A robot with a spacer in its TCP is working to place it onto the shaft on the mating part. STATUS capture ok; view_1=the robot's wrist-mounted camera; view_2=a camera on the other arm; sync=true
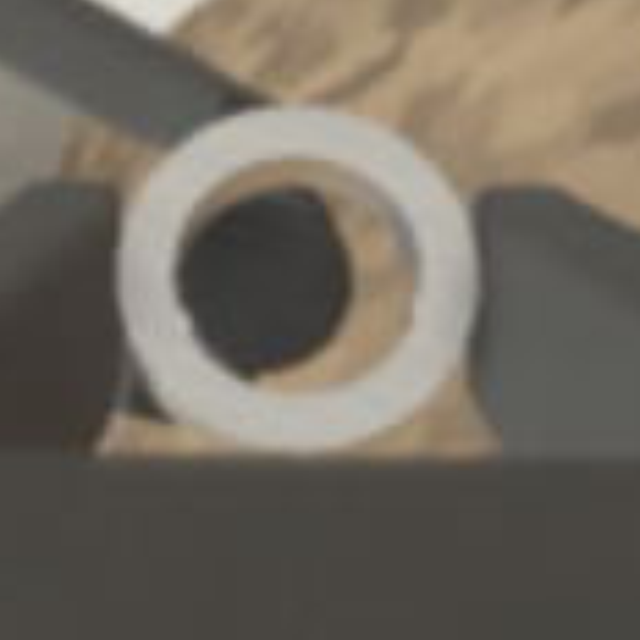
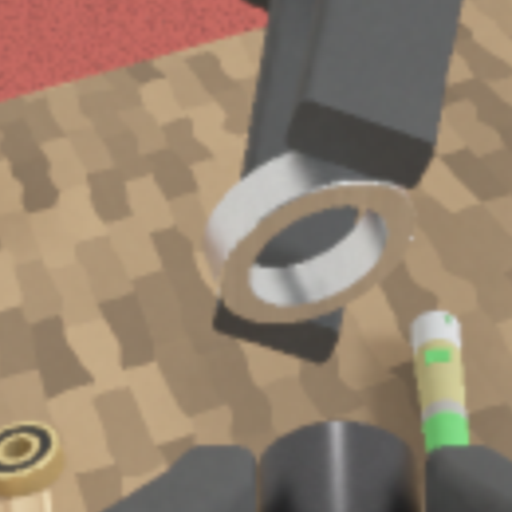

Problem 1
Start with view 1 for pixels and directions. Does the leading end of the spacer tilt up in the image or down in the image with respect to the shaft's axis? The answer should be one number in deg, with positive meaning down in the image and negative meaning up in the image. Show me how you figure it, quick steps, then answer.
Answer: Leading end at (294, 298)
10 mm back along its center line: (298, 266)
If it were straight, that would be at (304, 307)
The difference has a component of 40.6 px up in the image
At about 10.74 px/mm, that's 40.6 / 10.74 = 3.8 mm
Its back end leans asin(3.8 / 10) = 22° that way, so its leading end points down in the image
Answer: 22

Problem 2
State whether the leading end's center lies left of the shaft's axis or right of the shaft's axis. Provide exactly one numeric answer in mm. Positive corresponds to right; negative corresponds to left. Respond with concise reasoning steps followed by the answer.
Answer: Leading end at (294, 298), shaft at (260, 282)
Gap along the axis ≈ 41.8 mm
Pushed straight on, it lands at (261, 266)
Its miss has a component of 1.2 px right
Scale that way ≈ 8.33 px/mm
Offset = 1.2 / 8.33 = 0.1 mm
Answer: 0.1

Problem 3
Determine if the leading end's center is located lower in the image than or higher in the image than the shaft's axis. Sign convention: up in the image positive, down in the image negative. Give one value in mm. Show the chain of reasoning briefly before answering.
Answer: Leading end at (294, 298), shaft at (260, 282)
Gap along the axis ≈ 41.8 mm
Pushed straight on, it lands at (261, 266)
Its miss has a component of 15.3 px up in the image
Scale that way ≈ 8.33 px/mm
Offset = 15.3 / 8.33 = 1.8 mm
Answer: 1.8
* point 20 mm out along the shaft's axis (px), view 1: (274, 297)
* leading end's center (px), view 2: (319, 257)
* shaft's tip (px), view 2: (337, 464)
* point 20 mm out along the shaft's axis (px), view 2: (333, 360)
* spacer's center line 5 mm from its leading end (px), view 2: (307, 233)
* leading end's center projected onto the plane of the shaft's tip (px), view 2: (324, 462)

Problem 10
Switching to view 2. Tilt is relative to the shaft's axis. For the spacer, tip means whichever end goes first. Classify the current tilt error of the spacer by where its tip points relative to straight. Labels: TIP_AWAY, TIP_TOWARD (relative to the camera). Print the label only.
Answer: TIP_AWAY

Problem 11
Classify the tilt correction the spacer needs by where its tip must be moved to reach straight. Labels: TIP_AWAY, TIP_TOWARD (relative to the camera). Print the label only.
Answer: TIP_TOWARD
